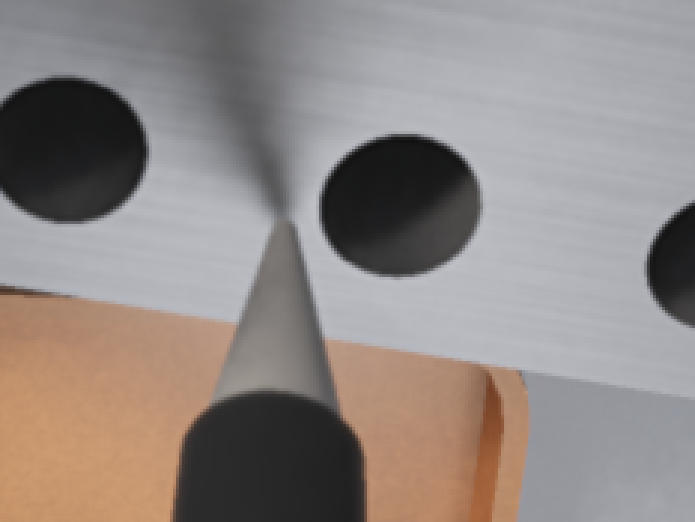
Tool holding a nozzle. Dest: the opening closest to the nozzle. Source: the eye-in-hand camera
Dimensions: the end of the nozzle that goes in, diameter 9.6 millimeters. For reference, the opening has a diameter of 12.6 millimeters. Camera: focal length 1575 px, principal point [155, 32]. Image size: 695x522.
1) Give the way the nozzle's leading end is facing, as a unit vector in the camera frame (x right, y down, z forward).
[0.10, -0.44, 0.89]
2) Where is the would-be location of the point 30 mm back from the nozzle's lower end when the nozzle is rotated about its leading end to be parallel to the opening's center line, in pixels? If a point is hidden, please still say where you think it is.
[312, 481]
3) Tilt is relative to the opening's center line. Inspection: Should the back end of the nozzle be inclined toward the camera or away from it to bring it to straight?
The back end should be inclined 3° toward the camera.
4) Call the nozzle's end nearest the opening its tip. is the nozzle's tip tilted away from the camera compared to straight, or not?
no
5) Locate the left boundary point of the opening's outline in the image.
[319, 220]
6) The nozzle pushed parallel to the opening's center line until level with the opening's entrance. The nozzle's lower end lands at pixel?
[283, 218]
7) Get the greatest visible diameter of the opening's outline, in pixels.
165 px
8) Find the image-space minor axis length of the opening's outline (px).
143 px
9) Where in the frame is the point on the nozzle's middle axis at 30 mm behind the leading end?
[269, 507]
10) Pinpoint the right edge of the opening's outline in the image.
[481, 193]
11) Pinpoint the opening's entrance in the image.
[400, 207]
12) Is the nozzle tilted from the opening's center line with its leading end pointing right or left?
Right
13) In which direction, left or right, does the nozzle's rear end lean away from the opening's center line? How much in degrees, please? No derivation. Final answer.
Left, 5°
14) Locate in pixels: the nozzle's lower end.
[284, 229]
